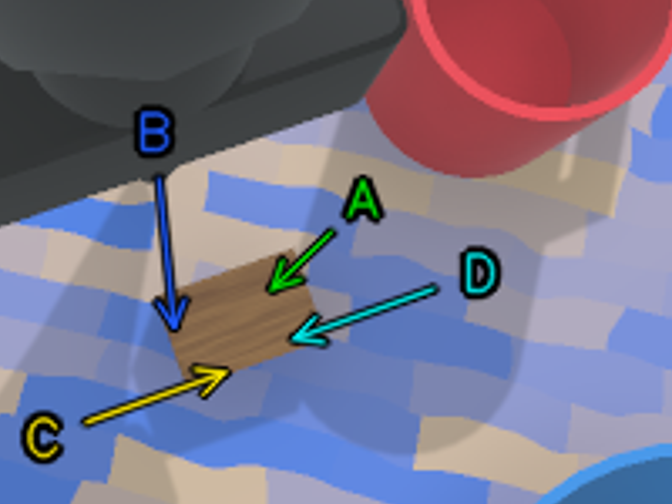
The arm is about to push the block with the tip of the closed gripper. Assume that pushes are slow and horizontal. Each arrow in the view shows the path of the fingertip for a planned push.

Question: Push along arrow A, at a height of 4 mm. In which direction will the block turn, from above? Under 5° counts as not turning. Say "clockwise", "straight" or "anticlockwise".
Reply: straight
